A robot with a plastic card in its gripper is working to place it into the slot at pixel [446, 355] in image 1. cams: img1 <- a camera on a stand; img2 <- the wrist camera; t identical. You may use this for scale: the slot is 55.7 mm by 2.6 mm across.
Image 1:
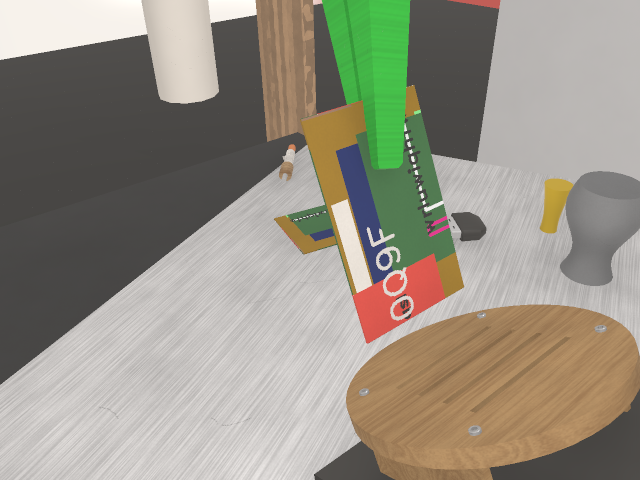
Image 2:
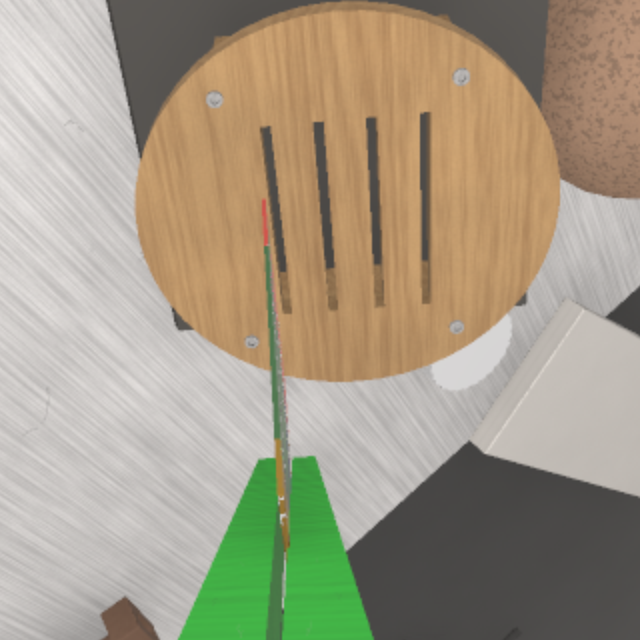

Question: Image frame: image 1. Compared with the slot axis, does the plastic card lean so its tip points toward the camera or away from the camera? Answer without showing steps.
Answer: Away
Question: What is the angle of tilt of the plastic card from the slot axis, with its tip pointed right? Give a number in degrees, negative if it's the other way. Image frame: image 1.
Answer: -1.9
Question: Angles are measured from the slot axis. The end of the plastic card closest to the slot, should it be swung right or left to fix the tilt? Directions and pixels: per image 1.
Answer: It should be swung right.
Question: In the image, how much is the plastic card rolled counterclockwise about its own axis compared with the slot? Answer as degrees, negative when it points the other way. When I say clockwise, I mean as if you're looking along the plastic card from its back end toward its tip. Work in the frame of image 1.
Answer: -1.0
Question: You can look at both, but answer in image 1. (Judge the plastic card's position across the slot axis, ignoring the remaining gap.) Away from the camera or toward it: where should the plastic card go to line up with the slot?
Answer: Away from it
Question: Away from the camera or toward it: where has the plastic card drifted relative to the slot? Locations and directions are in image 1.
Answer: Toward it
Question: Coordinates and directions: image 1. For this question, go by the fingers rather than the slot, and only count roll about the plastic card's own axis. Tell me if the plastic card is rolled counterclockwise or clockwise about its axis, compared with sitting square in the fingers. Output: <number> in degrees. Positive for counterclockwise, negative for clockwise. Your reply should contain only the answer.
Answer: 0.0
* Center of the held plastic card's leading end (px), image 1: (418, 313)
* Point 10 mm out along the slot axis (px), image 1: (439, 333)
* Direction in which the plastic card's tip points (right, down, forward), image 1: [0.28, 0.93, 0.22]
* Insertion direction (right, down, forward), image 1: [0.31, 0.93, 0.17]
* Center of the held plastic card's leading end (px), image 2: (274, 297)
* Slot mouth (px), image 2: (277, 227)
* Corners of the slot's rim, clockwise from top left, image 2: (259, 127), (270, 126), (292, 313), (282, 314)
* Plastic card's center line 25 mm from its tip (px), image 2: (278, 363)
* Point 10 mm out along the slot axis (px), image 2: (276, 247)
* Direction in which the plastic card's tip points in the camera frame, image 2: [-0.04, -0.56, 0.83]
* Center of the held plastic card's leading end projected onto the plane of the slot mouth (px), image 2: (275, 249)
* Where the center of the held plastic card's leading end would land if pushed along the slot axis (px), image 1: (433, 362)
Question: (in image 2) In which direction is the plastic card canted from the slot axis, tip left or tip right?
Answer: Left
